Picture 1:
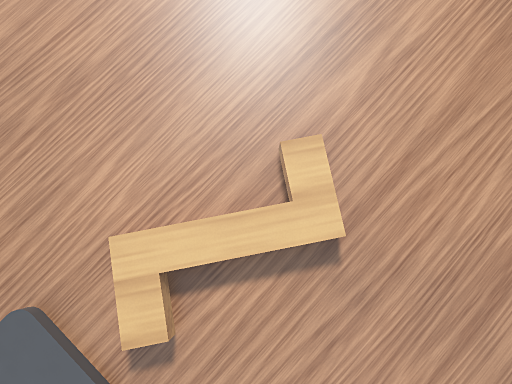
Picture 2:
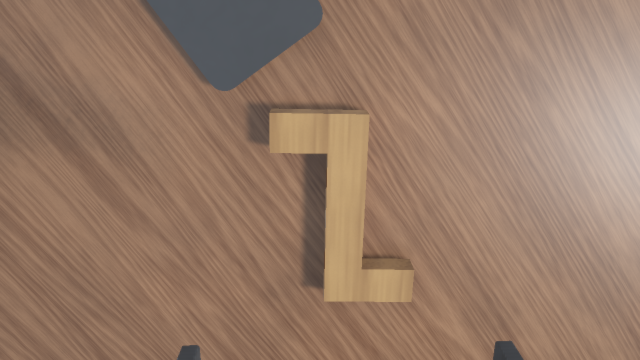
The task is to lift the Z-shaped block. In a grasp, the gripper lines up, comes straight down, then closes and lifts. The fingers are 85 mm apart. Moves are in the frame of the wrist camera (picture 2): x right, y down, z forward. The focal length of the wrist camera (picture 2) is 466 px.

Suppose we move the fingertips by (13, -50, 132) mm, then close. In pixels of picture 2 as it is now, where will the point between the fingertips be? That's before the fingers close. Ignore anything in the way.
(356, 182)

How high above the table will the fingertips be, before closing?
7 mm

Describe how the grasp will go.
It's held firmly, and lifts cleanly.
